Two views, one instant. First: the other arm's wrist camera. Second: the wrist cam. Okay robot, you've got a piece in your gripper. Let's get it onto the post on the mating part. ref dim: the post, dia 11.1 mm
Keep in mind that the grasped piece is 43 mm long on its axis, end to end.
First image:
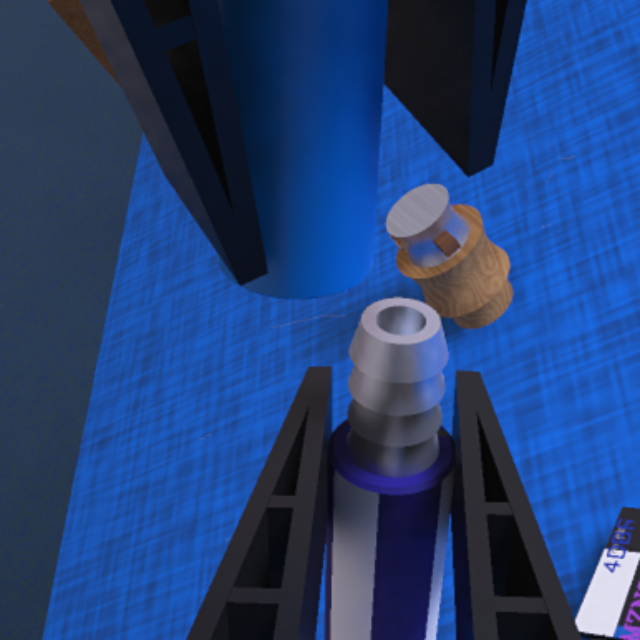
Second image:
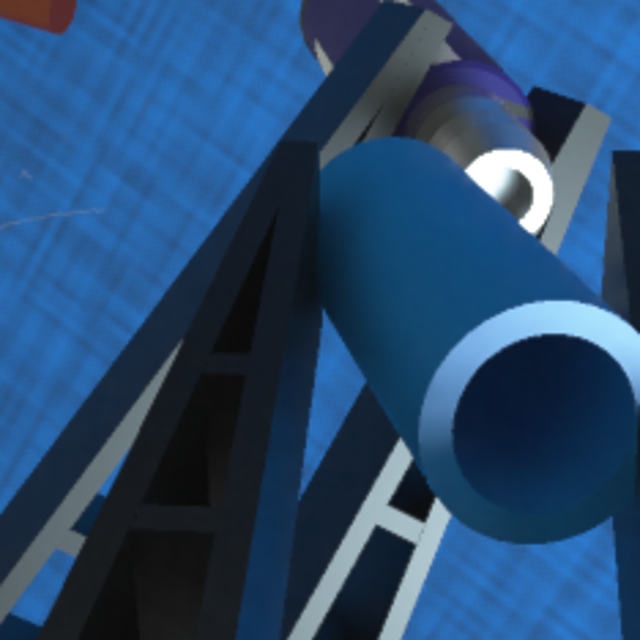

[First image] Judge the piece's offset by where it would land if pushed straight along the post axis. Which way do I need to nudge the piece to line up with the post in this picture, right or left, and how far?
Right, 11 mm
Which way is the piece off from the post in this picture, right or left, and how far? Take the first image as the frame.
Left, 11 mm
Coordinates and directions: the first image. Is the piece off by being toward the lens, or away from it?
Toward the lens, 5 mm.
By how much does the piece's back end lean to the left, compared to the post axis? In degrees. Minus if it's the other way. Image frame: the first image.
-0.6
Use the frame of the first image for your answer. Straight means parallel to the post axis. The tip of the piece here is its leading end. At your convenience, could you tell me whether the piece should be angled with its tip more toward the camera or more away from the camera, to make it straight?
Away
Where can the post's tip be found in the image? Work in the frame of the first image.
(401, 320)
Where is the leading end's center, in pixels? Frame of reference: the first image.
(295, 260)
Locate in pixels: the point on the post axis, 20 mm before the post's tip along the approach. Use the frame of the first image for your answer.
(412, 154)
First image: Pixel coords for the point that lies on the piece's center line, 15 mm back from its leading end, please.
(297, 117)
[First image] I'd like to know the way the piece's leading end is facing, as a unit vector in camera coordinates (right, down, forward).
[-0.04, 0.81, 0.58]
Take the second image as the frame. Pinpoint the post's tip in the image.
(503, 197)
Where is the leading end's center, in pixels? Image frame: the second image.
(387, 229)
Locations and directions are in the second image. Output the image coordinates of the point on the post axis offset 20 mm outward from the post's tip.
(564, 275)
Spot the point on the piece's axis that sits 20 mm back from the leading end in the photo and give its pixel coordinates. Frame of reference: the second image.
(449, 305)
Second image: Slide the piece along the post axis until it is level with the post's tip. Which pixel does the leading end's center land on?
(366, 191)
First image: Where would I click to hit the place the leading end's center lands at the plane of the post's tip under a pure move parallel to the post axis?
(295, 344)
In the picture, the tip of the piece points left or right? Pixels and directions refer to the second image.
left
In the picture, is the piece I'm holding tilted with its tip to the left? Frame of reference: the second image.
Yes
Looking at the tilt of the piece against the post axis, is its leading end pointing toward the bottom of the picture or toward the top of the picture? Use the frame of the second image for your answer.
Down
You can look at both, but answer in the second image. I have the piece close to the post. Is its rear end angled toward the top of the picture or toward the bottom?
Top
